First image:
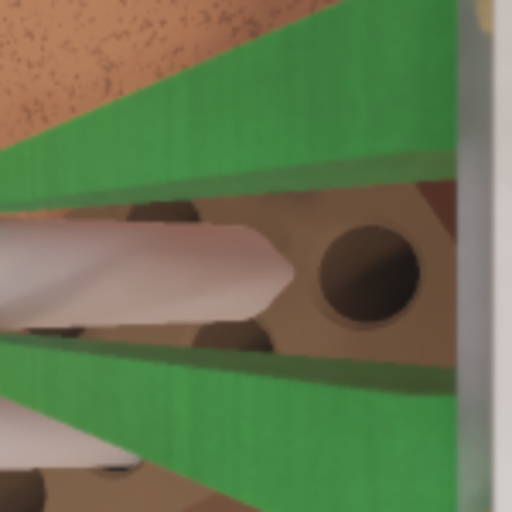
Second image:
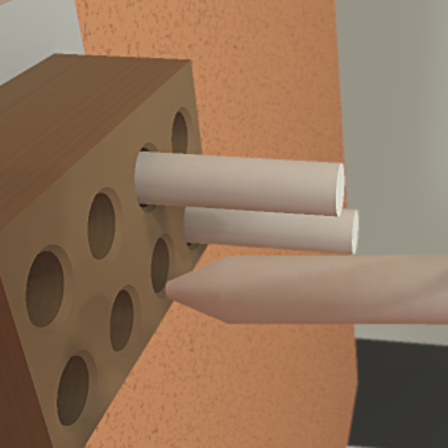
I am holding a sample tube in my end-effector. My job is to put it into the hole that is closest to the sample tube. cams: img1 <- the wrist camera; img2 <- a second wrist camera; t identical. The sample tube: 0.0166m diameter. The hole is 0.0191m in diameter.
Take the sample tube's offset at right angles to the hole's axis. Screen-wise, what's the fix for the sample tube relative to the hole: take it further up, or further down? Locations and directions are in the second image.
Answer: Take it further down on the screen.
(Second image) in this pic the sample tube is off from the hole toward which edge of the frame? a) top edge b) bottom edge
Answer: a
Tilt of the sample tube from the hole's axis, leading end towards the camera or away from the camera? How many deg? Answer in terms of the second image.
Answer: Towards, 3 degrees
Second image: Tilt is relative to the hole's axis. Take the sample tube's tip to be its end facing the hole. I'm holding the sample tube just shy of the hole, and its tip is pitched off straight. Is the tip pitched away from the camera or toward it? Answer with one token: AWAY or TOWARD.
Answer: TOWARD
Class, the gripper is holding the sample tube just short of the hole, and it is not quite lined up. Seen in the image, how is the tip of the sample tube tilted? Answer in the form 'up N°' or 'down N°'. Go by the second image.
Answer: down 4°
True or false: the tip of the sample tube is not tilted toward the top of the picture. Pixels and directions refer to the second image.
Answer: True
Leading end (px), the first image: [283, 273]
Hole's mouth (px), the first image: [363, 273]
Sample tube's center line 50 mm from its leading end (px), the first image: [103, 273]
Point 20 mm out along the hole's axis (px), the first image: [311, 265]
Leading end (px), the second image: [168, 289]
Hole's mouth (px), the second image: [51, 289]
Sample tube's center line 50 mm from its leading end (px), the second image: [373, 289]
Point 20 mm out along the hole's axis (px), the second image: [128, 295]
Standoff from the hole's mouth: 30 mm
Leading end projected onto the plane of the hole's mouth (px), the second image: [51, 280]
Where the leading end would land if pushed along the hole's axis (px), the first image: [363, 284]
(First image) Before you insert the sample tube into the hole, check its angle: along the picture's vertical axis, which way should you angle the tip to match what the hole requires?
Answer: Down
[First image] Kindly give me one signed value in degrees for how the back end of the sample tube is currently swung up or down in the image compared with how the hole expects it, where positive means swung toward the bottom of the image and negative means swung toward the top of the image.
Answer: +5°
